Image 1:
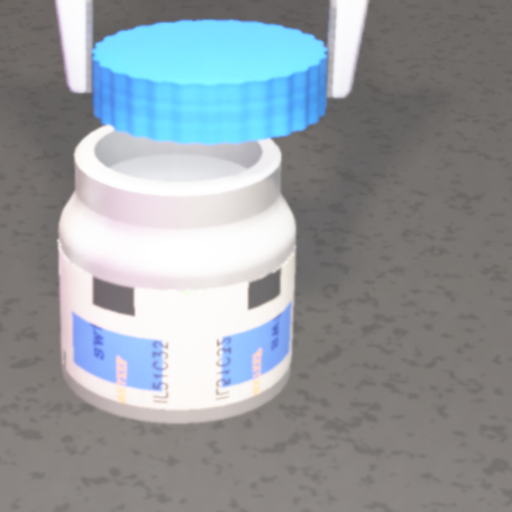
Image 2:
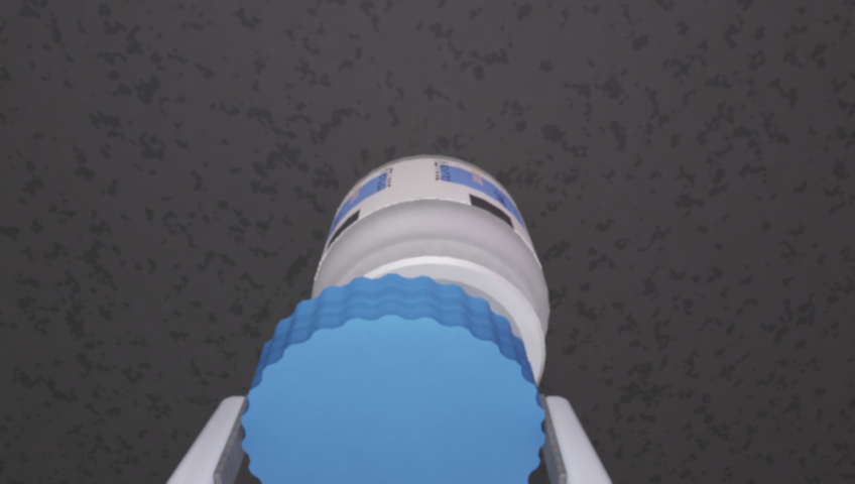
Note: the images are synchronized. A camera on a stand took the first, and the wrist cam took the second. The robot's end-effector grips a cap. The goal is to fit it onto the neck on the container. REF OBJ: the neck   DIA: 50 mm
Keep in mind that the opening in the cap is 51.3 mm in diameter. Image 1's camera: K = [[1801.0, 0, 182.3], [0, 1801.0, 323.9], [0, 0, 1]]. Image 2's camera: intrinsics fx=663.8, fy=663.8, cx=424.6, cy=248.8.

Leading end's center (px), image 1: (209, 107)
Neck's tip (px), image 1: (178, 150)
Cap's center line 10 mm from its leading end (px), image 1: (209, 66)
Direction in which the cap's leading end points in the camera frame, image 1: [0.01, 0.91, 0.41]
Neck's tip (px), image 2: (431, 362)
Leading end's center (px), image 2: (395, 393)
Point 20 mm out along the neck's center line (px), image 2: (433, 421)
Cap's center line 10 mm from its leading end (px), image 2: (394, 427)
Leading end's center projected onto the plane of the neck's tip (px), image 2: (397, 361)
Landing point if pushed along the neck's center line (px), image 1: (208, 150)
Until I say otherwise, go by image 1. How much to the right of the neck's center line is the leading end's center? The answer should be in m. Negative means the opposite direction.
+0.0075
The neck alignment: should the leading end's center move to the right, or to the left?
Left
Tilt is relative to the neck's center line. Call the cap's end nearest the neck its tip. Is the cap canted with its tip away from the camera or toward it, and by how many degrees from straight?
Tip toward the camera, 3.1°
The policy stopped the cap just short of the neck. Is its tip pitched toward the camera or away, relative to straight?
Its tip is pitched toward the camera.
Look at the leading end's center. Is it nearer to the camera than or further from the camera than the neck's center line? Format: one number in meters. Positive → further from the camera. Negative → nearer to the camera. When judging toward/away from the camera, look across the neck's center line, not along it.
-0.0002
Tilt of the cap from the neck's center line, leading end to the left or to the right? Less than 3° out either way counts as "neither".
neither
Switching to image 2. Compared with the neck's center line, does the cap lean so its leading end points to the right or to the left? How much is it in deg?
Left, 1.2°
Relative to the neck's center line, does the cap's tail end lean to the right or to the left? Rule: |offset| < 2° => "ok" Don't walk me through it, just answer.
ok
